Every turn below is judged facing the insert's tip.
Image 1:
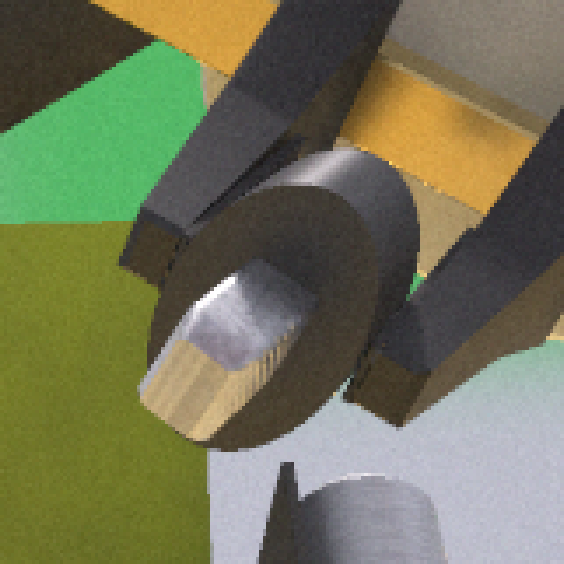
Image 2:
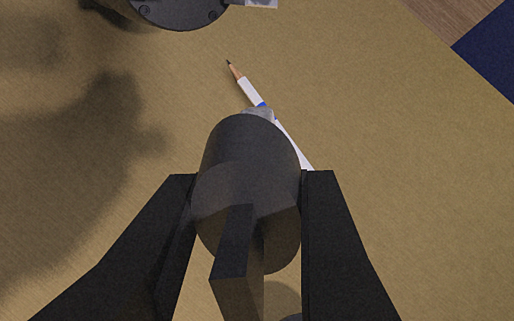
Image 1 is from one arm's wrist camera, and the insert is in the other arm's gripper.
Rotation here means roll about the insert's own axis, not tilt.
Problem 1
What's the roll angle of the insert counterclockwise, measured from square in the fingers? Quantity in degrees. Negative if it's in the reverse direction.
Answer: -6
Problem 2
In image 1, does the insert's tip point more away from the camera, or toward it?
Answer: toward
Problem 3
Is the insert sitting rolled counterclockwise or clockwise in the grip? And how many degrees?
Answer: clockwise, 6°
